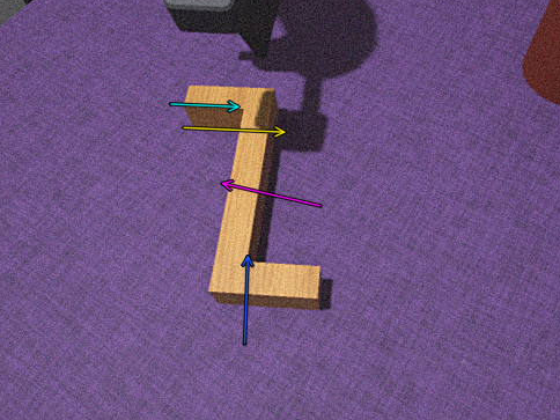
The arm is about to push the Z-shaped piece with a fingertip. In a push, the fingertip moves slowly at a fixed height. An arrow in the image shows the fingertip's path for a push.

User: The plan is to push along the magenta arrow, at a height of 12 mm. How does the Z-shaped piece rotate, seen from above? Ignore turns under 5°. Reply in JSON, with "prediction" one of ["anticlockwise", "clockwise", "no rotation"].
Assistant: {"prediction": "no rotation"}
